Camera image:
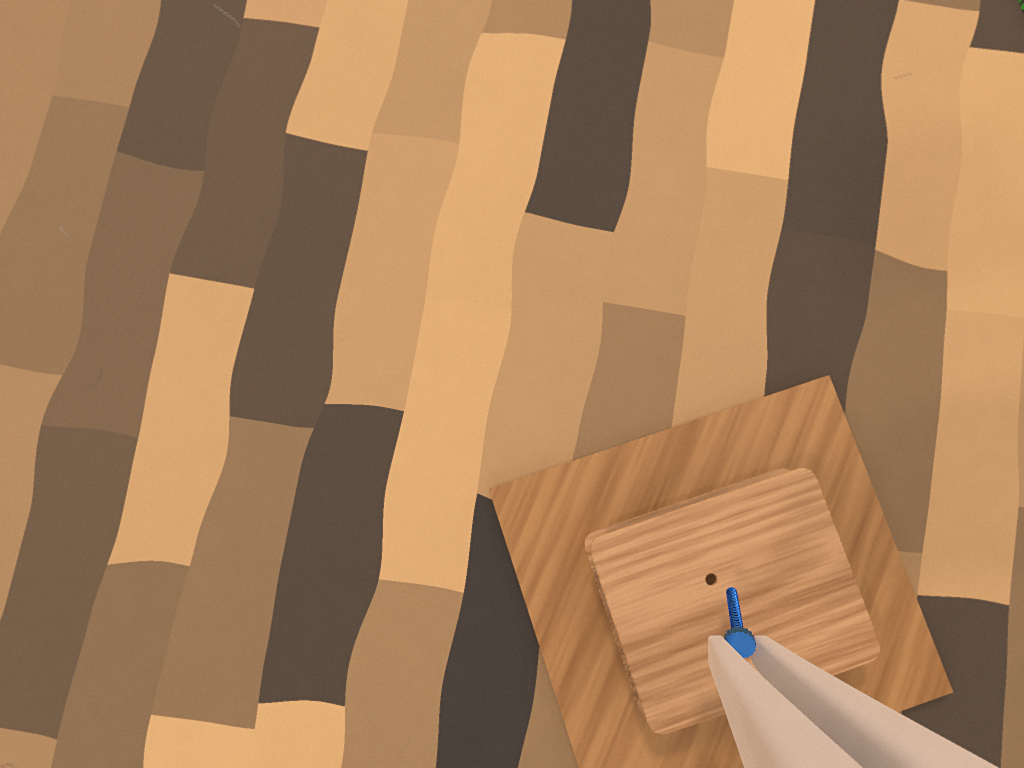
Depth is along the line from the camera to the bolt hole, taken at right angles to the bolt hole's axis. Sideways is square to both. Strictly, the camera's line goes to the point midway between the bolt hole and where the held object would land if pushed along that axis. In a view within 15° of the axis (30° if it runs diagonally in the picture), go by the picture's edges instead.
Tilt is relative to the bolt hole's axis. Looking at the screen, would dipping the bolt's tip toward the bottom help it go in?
Yes

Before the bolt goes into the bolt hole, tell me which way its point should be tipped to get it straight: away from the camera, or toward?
Toward

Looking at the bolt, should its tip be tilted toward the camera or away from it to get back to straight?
toward

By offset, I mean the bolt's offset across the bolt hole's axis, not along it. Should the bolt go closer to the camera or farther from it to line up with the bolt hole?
Closer
